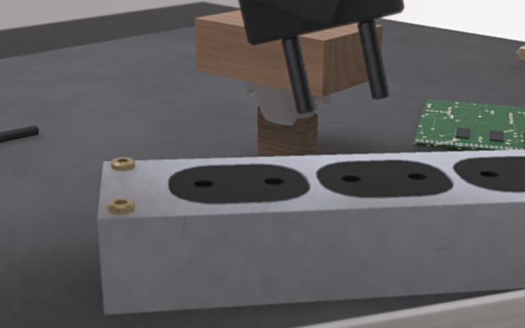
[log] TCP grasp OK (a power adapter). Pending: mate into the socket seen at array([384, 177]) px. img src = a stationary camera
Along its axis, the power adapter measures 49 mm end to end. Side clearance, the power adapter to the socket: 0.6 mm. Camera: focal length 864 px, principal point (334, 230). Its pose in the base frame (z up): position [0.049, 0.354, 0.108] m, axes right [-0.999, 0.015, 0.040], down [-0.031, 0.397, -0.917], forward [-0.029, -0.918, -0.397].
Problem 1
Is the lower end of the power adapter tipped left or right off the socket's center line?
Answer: right
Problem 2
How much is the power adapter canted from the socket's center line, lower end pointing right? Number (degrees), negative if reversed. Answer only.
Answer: 15
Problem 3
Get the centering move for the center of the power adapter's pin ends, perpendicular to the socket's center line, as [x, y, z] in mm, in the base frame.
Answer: [-13.3, -24.2, 0.0]
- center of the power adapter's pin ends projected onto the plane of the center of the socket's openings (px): (338, 208)
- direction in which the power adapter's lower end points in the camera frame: [0.21, 0.95, 0.23]
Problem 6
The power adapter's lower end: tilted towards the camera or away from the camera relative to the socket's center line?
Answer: towards
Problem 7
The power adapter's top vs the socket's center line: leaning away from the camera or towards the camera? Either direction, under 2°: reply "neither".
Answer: away
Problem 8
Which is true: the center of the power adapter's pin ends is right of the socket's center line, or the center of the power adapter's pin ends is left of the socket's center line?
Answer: left
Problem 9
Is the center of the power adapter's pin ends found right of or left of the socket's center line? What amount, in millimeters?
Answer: left, 12 mm
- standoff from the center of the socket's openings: 27 mm
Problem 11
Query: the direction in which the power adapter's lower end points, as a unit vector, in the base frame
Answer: [-0.24, 0.17, -0.95]
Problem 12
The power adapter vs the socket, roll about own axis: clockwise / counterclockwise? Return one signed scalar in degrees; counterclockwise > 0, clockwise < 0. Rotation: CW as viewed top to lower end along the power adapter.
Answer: -26
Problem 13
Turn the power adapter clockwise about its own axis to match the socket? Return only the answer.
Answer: no
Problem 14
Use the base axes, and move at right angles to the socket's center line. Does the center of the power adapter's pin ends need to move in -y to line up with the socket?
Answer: yes
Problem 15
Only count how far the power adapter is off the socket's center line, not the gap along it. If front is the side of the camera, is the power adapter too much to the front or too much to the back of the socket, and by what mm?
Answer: Too much to the front, 25 mm.
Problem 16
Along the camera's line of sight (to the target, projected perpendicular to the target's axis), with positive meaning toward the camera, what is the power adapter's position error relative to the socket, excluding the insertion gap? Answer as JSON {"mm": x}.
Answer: {"mm": 25}
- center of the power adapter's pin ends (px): (343, 105)
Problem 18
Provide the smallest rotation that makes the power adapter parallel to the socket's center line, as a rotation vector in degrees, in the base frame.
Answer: [-10, -14, 0]
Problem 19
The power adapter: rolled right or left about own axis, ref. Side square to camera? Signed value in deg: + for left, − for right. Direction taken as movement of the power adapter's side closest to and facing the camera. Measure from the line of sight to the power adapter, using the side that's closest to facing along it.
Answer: 15
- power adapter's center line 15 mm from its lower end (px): (330, 43)
